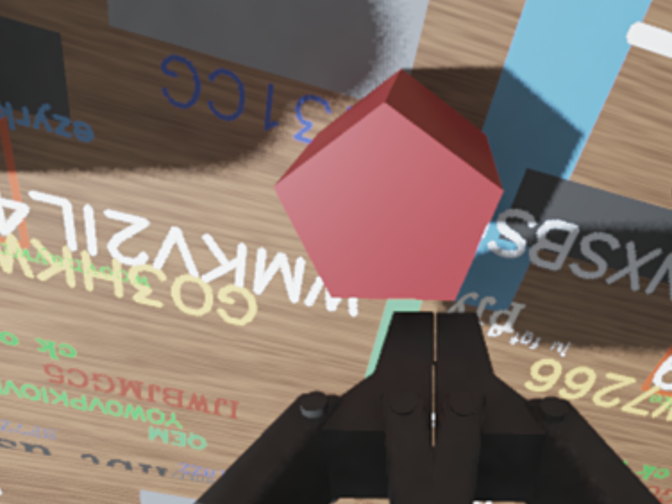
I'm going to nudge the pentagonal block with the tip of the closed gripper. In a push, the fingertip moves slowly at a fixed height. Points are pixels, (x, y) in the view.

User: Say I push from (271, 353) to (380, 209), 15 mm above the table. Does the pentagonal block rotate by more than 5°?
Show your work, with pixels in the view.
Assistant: In the view, it goes mostly up.
The center of mass is at (397, 186). Projected to the push's height, it's at (398, 181).
The push's line passes through the center of mass.
Pushing up, through the center of mass, slides it with almost no turn.
Answer: No.
